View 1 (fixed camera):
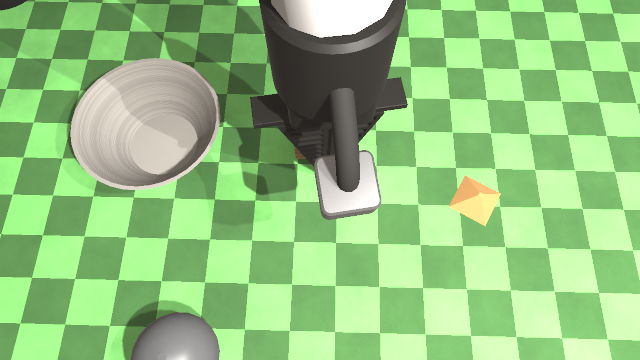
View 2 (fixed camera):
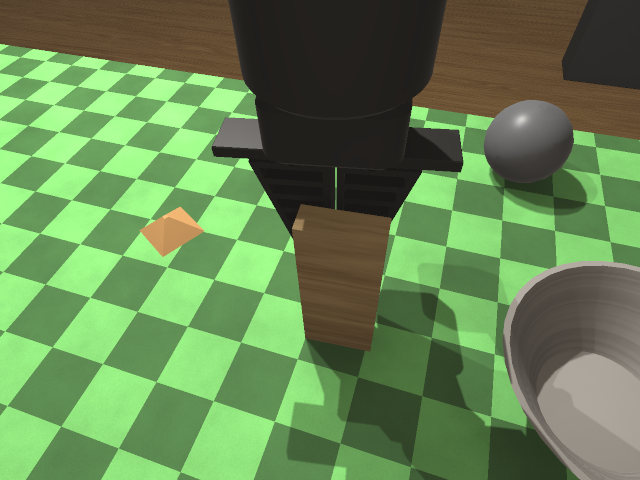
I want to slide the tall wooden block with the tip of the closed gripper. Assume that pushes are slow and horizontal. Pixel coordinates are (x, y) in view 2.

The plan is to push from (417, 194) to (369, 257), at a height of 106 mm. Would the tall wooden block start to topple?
Yes

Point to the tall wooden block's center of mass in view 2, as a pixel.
(340, 288)
